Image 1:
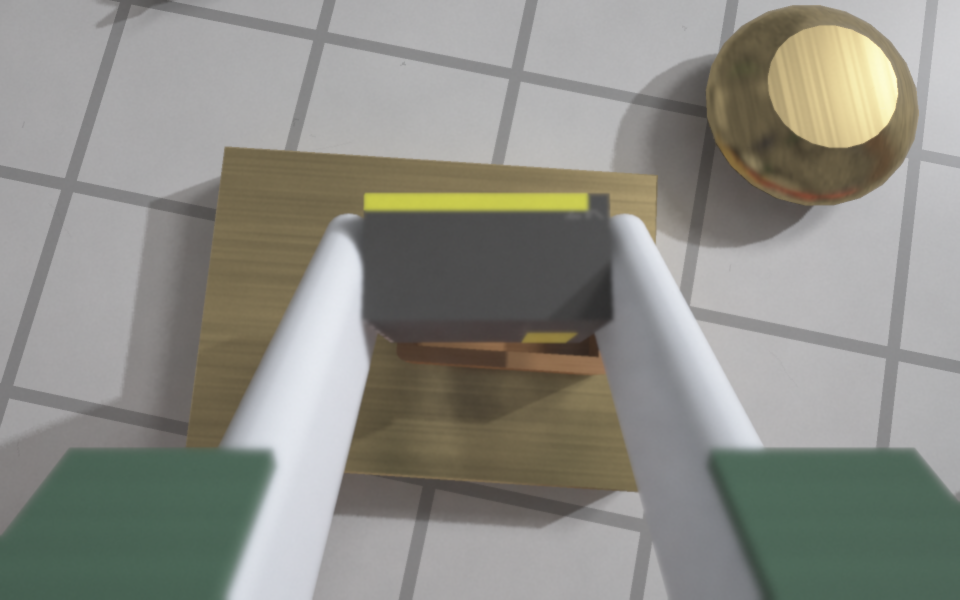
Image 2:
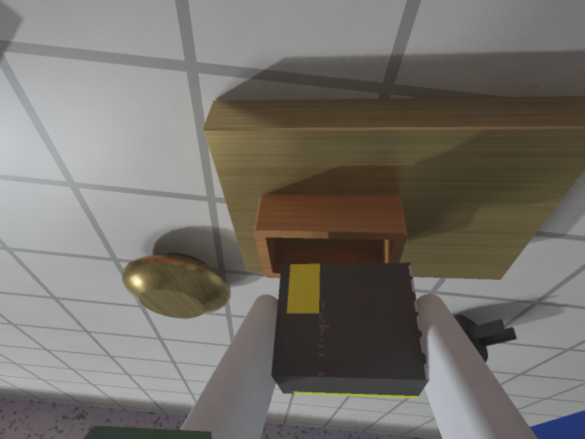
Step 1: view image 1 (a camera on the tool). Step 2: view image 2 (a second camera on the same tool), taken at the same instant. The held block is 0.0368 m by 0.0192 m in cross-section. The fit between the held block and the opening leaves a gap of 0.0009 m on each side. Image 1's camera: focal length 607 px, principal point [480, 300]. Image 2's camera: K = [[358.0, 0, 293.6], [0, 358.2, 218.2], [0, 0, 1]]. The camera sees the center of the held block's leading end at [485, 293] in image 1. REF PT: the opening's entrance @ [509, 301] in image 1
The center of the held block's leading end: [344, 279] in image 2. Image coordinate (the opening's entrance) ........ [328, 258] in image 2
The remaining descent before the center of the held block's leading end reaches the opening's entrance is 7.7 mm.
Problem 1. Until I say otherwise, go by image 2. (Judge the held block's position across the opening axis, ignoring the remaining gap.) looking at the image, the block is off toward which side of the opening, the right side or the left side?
the right side

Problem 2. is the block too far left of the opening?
no

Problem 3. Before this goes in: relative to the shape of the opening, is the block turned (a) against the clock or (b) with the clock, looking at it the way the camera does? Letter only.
a

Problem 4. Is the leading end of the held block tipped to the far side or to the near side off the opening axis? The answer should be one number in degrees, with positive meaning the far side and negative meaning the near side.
-2

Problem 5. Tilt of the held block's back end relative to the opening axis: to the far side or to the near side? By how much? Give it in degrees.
far side, 2°
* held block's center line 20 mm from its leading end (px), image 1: [486, 271]
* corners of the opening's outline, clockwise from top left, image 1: [421, 246], [602, 258], [598, 357], [413, 345]
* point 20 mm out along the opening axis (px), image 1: [515, 285]
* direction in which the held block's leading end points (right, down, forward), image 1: [0.00, 0.17, 0.98]
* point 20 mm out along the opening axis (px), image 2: [327, 316]
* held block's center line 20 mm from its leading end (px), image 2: [346, 344]
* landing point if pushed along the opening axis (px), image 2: [344, 258]
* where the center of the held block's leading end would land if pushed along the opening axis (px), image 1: [484, 299]
